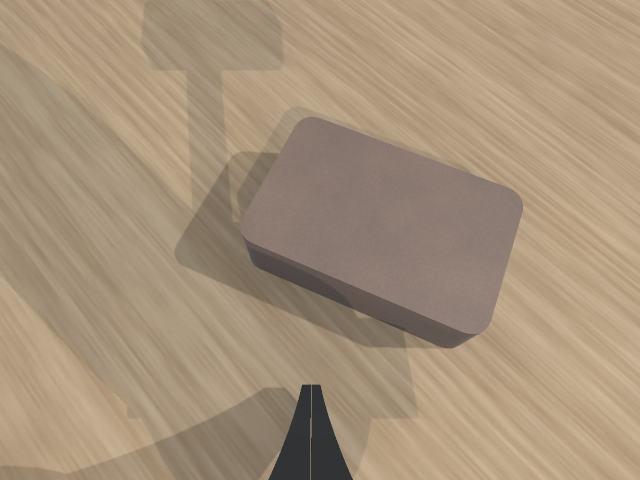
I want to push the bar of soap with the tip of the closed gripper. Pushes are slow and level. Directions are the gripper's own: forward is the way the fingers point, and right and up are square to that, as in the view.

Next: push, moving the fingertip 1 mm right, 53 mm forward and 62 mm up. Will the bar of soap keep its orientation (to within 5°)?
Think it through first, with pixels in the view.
The push goes from (311, 399) to (315, 184).
In the view, it goes mostly up.
The center of mass is at (378, 229). Projected to the push's height, it's at (376, 236).
The push's line passes left of the center of mass.
Pushing up, left of the center of mass, turns it clockwise.
Answer: No
